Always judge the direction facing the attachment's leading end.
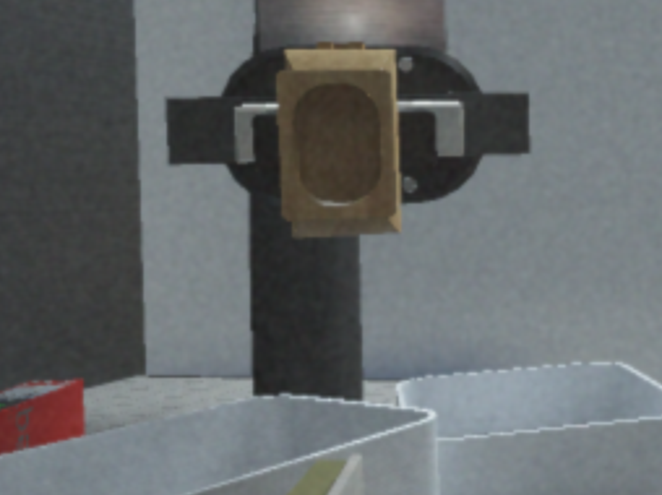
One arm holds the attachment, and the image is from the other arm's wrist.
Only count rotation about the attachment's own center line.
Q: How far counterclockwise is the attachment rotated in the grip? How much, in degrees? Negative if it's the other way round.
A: 0
